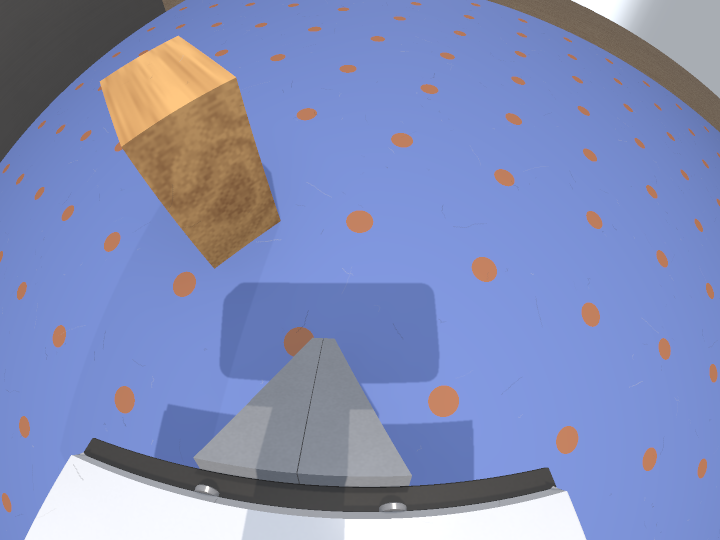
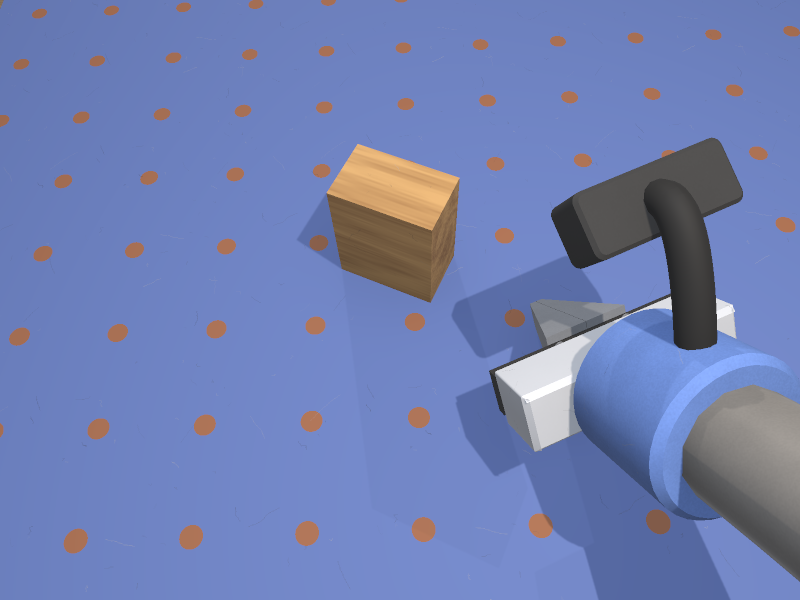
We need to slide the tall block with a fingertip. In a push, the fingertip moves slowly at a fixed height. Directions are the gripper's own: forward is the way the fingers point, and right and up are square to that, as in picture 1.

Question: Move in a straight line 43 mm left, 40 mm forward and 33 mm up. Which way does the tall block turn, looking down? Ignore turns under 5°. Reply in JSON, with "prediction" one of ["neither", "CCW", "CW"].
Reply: {"prediction": "neither"}

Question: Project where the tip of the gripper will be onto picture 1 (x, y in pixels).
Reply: (228, 217)

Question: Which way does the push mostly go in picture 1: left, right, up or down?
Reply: up

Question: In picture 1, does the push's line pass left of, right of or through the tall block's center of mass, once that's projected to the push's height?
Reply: Through it
